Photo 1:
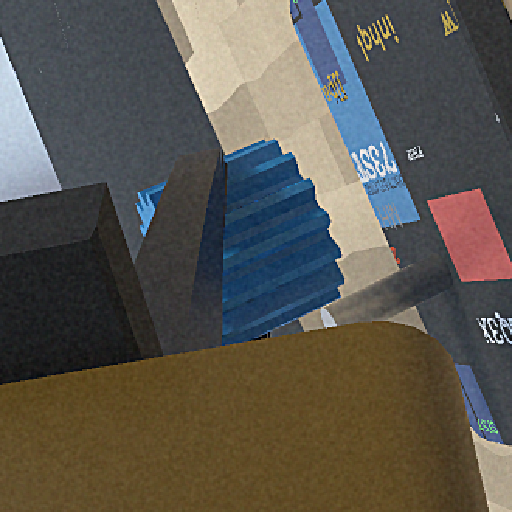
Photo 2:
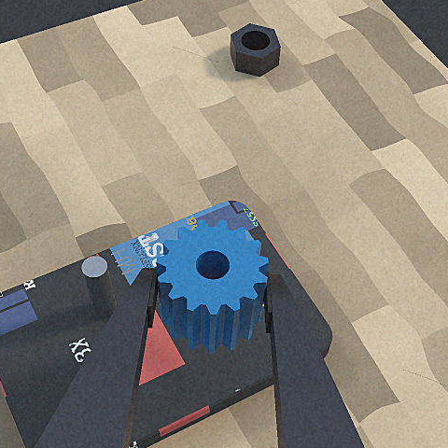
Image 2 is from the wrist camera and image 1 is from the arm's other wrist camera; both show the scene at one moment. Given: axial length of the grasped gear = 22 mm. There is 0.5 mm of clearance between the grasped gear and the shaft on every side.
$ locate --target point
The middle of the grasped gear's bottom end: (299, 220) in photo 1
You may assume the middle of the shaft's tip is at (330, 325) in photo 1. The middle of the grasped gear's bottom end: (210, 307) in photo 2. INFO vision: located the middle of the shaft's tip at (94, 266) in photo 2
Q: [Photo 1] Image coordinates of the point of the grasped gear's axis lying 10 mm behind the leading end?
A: (244, 245)

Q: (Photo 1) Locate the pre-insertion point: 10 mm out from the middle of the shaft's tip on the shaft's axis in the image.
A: (284, 348)

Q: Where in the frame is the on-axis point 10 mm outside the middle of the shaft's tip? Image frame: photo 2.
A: (89, 247)

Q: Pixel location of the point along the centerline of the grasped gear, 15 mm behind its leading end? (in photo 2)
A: (212, 279)

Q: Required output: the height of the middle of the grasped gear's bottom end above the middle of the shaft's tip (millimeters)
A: 7 mm

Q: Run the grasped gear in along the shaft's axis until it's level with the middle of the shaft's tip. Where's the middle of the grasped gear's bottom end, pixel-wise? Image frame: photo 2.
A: (210, 319)

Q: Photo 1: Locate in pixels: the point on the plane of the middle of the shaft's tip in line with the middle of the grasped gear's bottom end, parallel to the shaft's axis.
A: (336, 203)

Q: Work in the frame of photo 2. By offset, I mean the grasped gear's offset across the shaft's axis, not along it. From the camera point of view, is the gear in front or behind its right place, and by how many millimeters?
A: In front, 23 mm

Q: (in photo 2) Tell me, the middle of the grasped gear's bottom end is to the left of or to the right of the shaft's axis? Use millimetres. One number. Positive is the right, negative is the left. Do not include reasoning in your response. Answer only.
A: +31

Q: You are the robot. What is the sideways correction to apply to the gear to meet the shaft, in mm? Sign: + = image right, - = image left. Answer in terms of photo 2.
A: -31 mm

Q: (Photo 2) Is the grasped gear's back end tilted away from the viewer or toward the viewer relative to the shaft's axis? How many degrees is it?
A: Toward, 1°

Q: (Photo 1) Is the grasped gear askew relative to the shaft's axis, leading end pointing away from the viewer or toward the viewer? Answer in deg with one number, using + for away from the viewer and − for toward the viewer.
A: +1
